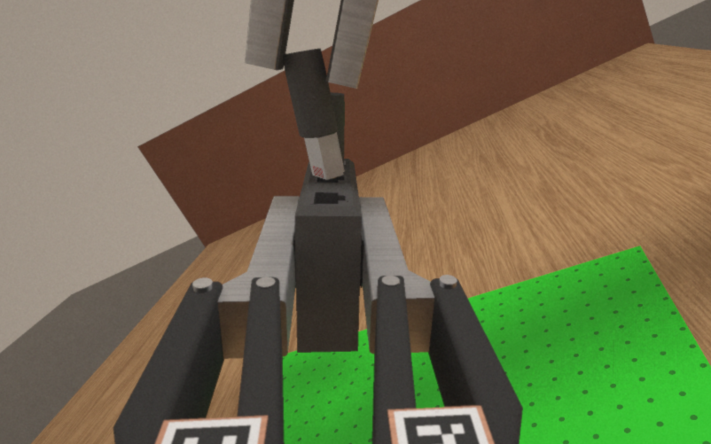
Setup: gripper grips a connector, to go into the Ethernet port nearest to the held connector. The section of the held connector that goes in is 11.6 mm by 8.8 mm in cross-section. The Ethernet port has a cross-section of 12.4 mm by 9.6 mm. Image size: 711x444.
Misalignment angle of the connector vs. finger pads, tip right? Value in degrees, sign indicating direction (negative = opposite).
22
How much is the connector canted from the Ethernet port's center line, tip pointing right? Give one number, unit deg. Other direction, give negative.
12
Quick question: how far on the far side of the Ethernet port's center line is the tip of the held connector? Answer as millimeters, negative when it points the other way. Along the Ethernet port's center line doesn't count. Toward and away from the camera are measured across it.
-2
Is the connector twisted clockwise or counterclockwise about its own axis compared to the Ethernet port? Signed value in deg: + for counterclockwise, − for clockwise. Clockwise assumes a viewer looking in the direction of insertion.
27
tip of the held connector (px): (327, 175)
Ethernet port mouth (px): (327, 178)
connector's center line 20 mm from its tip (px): (315, 119)
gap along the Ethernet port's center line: 1 mm
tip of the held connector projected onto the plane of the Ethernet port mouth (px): (327, 179)
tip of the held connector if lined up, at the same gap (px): (327, 174)
